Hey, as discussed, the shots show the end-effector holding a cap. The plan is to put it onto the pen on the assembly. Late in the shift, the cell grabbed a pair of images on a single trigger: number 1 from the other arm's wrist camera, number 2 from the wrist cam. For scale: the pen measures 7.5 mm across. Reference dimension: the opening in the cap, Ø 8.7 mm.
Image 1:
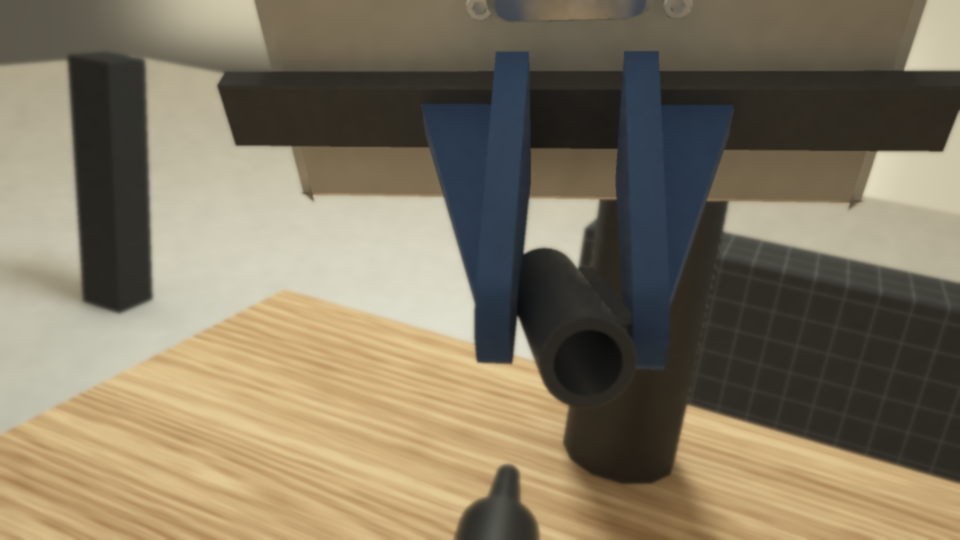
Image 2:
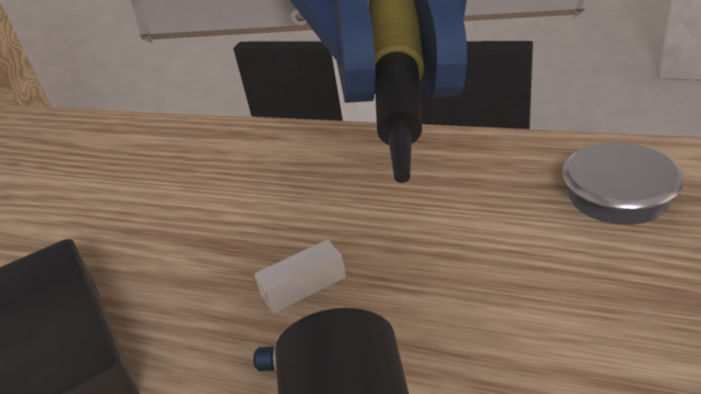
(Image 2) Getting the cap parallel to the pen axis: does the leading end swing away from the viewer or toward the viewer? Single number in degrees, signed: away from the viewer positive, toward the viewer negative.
-1
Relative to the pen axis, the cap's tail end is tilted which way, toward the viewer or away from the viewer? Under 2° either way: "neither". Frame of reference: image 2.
neither
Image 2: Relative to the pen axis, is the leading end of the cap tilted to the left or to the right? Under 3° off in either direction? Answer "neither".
Left
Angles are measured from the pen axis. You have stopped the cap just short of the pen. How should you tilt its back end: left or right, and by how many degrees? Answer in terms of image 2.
Left, 10°
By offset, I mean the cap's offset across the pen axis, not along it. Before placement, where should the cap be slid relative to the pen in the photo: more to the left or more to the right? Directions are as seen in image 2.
It should be slid more to the right.
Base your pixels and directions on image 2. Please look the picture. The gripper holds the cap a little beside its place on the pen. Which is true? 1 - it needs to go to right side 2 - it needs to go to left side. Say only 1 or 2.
1
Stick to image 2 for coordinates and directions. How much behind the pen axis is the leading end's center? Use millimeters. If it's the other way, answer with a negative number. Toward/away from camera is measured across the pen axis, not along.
-2.0
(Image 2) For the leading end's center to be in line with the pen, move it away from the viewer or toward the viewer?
Away
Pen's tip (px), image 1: (508, 475)
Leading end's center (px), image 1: (588, 363)
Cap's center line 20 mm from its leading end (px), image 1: (562, 317)
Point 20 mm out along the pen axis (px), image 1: (520, 397)
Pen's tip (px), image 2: (402, 177)
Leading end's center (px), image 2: (335, 342)
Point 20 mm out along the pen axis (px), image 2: (408, 295)
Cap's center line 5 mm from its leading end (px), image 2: (341, 386)
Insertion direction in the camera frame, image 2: [0.02, -0.69, 0.72]
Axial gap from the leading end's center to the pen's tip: 27.5 mm
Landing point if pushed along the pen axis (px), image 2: (343, 166)
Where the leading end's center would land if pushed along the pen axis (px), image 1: (593, 459)
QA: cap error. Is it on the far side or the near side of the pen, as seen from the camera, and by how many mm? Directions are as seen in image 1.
Near side, 2.2 mm
